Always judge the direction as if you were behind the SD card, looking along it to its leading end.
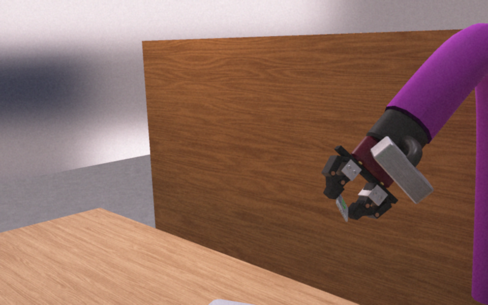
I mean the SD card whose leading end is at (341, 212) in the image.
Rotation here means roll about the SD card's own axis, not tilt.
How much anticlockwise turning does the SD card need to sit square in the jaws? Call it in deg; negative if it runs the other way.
-18
